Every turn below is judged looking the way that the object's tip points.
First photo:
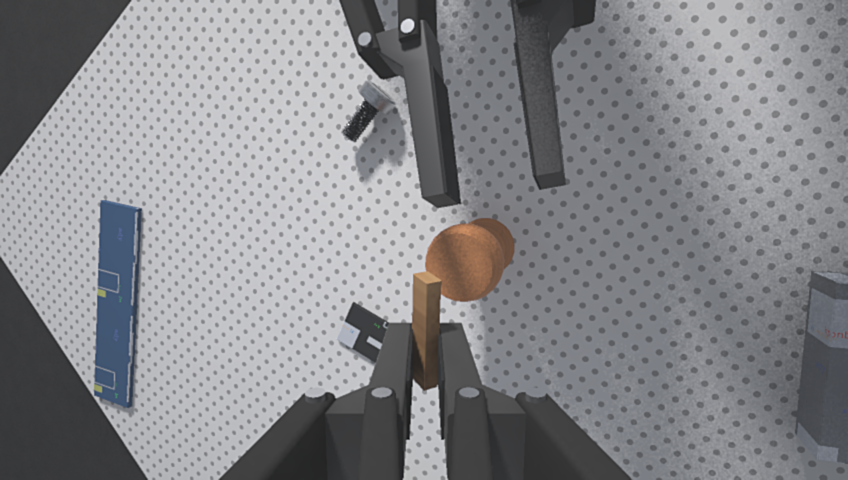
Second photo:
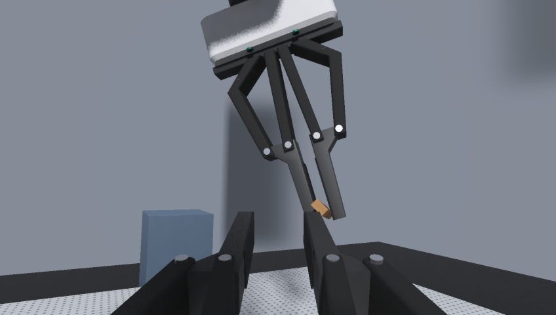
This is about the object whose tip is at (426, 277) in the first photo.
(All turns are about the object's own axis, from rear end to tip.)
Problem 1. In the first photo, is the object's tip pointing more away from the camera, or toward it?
toward
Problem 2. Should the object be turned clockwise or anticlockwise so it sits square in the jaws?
anticlockwise
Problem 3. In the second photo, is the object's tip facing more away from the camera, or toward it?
toward
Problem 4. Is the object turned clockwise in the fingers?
yes
